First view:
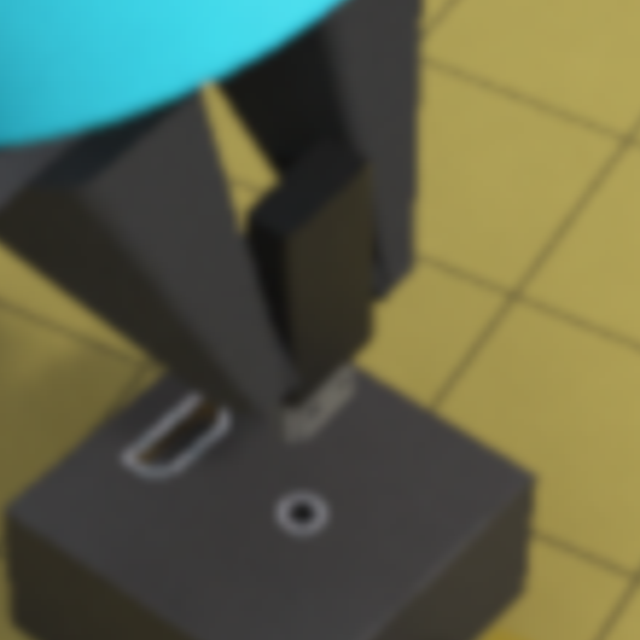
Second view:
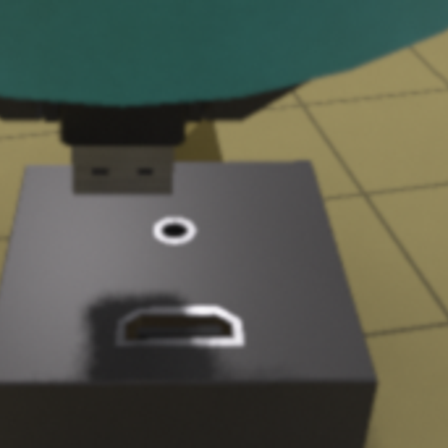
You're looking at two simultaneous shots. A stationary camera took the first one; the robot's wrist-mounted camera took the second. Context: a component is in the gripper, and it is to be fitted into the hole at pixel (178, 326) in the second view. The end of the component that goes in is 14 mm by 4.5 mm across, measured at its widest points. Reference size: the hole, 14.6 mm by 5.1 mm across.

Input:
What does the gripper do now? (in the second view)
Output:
Swing the component's upper end 2° to the left, pivoting on its lower end. Move the component 7.3 mm to the right and 17.1 mm toward the viewer. Then push it straight in.
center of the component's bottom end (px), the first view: (316, 409)
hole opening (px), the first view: (181, 436)
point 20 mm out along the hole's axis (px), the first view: (180, 333)
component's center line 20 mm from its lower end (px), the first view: (312, 305)
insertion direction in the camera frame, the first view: [-0.07, 0.73, 0.68]
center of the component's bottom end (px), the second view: (122, 186)
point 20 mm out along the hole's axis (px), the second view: (179, 204)
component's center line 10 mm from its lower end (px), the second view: (122, 126)
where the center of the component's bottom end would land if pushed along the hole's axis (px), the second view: (125, 247)
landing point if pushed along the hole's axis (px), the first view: (315, 465)
